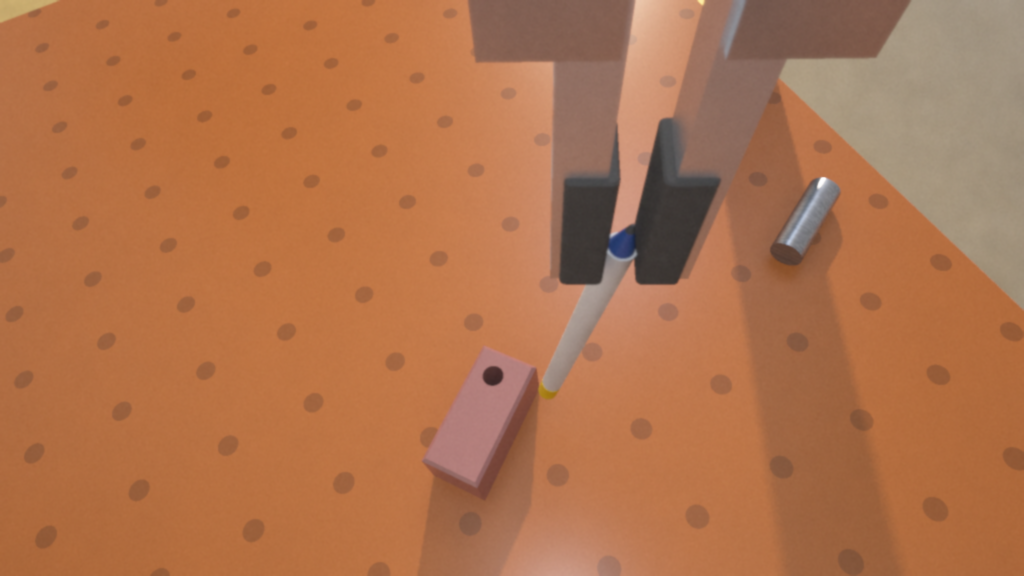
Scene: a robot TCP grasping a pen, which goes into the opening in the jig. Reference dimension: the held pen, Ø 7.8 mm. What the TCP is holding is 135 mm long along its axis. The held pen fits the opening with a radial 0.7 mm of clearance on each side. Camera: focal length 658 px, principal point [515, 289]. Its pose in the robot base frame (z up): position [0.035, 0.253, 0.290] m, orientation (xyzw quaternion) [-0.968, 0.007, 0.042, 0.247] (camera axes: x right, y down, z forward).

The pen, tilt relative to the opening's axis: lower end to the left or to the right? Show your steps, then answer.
Lower end at [547, 390]
50 mm back along its center line: [568, 351]
If it were straight, that would be at [541, 340]
The difference has a component of 23.4 px to the right
At about 2.96 px/mm, that's 23.4 / 2.96 = 7.9 mm
Its tail end leans asin(7.9 / 50) = 9° that way, so its lower end points to the left
=> left
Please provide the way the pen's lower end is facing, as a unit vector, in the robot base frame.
[-0.18, 0.07, -0.98]
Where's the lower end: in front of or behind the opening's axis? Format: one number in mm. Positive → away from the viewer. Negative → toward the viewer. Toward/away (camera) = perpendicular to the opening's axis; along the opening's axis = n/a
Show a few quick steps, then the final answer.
Lower end at [547, 390], opening at [493, 375]
Gap along the axis ≈ 9.0 mm
Pushed straight in, it lands at [548, 398]
Its miss has a component of 34.3 px toward the viewer
Scale that way ≈ 2.24 px/mm
Offset = 34.3 / 2.24 = 15.3 mm
=> -15.3
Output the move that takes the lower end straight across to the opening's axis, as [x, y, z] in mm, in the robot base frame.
[-23.6, 10.6, 0.0]
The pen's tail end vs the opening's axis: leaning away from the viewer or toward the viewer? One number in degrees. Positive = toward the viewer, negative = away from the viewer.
6
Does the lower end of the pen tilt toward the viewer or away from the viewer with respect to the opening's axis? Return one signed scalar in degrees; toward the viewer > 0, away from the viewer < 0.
-6
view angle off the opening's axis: 22 deg
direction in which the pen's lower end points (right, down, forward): [-0.09, 0.41, 0.91]
